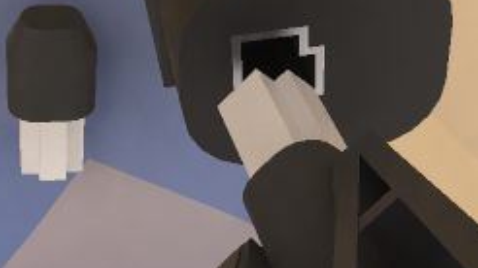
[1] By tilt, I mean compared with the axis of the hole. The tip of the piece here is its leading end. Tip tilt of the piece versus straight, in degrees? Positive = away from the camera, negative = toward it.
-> -2°
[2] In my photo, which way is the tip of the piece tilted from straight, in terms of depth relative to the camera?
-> Toward the camera
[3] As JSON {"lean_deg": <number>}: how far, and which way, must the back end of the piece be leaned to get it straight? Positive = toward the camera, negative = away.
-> {"lean_deg": 2}
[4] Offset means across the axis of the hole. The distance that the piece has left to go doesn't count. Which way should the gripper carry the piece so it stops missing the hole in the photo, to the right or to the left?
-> It should carry it to the right.
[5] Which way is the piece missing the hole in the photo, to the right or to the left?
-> It's missing it to the left.
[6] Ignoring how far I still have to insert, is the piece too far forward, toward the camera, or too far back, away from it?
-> It's too far forward.
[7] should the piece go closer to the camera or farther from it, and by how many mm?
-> farther from the camera, 0.7 mm
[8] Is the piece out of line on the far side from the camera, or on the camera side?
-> On the camera side, 0.7 mm.
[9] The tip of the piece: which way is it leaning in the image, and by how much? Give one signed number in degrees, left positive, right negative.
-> 6°
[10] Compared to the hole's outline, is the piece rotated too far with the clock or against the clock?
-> against
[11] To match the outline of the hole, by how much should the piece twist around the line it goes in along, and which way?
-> Clockwise, 42°.
